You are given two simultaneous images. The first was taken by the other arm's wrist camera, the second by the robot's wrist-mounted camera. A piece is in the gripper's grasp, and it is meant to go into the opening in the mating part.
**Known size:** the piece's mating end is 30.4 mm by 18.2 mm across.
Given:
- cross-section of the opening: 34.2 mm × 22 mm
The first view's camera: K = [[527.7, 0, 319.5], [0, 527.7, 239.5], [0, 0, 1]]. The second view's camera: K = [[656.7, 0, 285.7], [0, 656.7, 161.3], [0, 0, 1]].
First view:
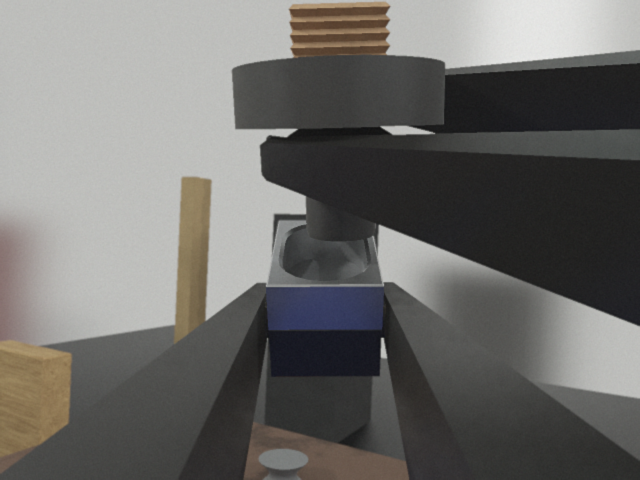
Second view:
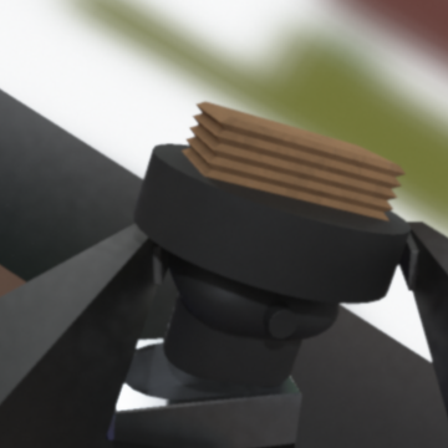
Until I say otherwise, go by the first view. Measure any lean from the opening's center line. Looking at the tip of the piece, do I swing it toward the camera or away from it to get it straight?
Away
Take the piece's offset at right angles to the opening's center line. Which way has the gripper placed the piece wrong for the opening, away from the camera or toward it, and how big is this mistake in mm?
Away from the camera, 5 mm.
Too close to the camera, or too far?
Too far.
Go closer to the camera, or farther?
Closer.
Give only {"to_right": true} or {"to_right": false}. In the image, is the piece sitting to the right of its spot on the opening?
{"to_right": true}
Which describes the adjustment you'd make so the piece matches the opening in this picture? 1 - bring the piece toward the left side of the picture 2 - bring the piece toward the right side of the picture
1
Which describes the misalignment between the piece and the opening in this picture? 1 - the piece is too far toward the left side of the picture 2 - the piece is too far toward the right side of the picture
2
